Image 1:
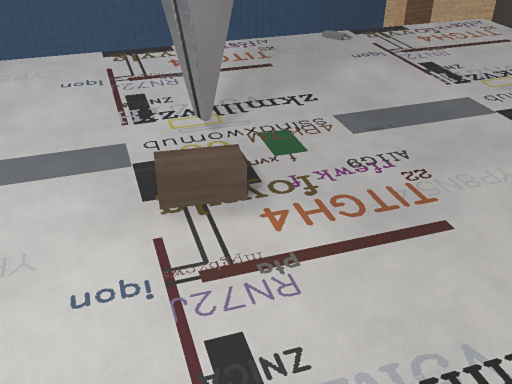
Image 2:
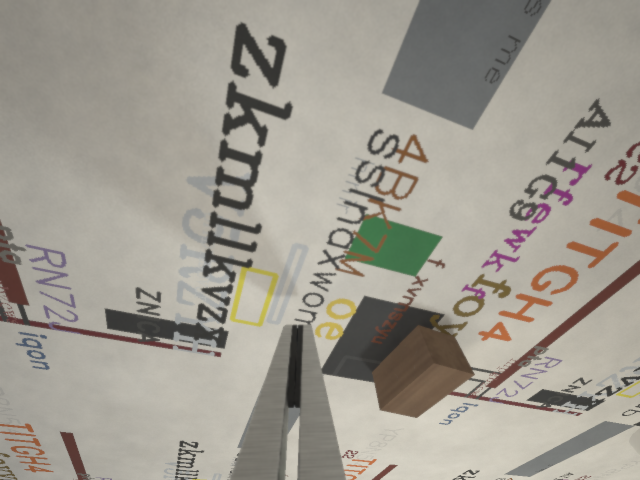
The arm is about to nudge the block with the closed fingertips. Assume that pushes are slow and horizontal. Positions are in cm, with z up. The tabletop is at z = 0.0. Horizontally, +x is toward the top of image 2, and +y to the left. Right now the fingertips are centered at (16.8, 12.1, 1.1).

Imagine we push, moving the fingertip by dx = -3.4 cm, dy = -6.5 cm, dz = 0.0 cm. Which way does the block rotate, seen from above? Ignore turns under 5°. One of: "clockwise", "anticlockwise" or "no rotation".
clockwise

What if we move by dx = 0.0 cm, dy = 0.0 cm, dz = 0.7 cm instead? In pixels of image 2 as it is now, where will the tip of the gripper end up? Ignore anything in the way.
(297, 340)
